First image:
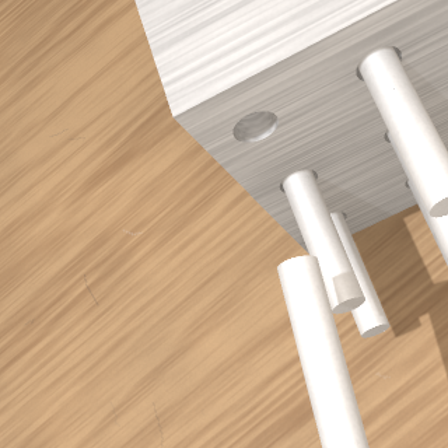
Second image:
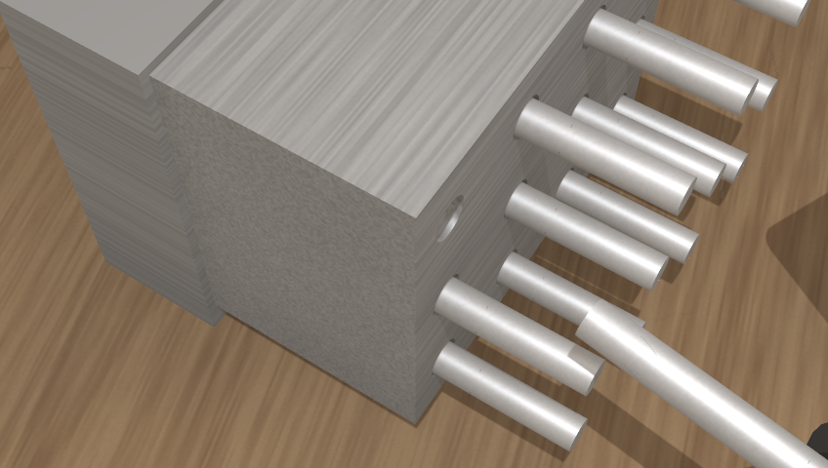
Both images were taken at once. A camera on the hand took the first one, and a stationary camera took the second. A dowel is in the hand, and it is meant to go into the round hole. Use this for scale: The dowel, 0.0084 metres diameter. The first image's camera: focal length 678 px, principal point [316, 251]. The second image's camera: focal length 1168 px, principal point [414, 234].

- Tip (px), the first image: [297, 263]
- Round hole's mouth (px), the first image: [255, 127]
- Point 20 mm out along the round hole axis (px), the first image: [285, 204]
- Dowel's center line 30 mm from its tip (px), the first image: [336, 411]
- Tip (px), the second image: [588, 317]
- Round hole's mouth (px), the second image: [449, 219]
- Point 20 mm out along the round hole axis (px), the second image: [541, 268]
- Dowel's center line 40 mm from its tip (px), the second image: [776, 453]
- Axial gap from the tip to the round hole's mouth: 31.7 mm
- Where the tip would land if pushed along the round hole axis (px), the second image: [441, 238]
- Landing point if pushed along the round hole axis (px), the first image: [250, 139]
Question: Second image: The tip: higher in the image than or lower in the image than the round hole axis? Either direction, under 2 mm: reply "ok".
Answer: Lower
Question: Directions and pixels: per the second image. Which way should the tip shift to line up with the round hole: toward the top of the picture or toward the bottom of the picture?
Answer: Up
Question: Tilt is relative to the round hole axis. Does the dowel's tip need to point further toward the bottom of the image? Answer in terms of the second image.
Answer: Yes
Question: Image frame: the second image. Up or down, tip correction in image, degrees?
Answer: Down 8°
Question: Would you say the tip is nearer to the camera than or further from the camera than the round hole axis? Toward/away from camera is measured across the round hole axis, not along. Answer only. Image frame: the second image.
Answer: Further
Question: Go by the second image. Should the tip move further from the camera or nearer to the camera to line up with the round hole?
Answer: Nearer
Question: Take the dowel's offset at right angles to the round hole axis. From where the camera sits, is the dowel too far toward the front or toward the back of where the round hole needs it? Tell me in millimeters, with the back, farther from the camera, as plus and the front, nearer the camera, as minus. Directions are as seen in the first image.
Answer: +3.5 mm
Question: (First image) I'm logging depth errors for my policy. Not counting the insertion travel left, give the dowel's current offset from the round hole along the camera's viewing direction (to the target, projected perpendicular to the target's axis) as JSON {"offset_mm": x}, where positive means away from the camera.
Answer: {"offset_mm": 3.5}
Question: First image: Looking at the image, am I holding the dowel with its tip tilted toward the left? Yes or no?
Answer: No
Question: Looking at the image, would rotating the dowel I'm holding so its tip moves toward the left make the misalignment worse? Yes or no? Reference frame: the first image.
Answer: No
